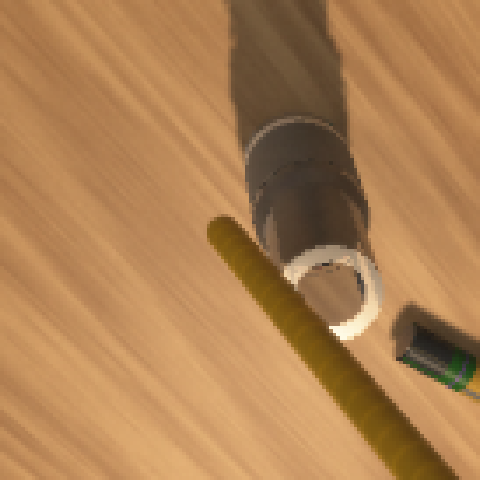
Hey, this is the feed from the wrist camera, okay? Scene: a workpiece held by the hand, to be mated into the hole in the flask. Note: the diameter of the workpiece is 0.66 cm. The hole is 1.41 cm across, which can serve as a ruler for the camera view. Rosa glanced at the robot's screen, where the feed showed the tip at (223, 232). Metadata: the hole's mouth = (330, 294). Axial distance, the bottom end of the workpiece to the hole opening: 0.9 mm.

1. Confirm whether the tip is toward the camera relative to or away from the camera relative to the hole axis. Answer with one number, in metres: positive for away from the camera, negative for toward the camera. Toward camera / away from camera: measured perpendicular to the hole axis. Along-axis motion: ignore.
-0.0169
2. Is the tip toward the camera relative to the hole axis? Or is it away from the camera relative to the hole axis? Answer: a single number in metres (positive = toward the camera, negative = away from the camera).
+0.0169
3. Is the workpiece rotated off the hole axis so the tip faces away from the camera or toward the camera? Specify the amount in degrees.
away, 3.6°
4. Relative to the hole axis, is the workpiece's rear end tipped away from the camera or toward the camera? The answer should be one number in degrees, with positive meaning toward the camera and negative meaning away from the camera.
+3.6
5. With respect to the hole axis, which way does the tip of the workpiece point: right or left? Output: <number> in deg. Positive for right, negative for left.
-12.5
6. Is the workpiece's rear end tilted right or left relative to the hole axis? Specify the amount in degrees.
right, 12.5°
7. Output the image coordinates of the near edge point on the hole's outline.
(325, 262)
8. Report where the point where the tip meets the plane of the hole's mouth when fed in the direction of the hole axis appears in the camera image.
(223, 230)
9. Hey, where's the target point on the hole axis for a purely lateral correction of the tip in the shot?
(331, 296)
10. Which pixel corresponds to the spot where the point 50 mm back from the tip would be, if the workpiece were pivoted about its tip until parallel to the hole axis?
(239, 360)
